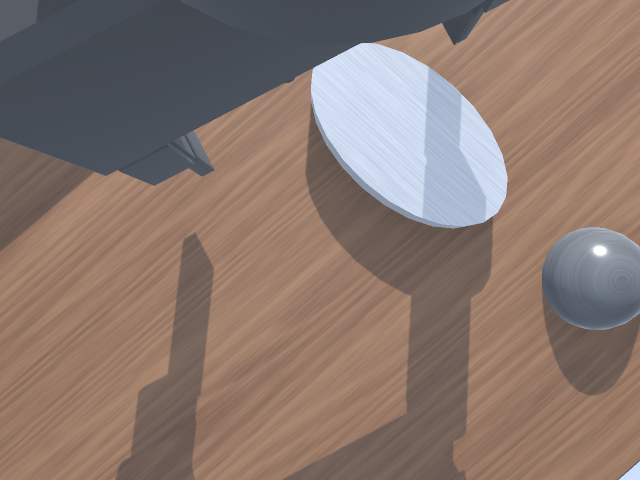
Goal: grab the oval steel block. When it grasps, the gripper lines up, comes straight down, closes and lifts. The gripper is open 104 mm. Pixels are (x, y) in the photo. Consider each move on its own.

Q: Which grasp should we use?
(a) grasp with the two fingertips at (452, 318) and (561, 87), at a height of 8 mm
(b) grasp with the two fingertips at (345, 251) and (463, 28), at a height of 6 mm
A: (b)
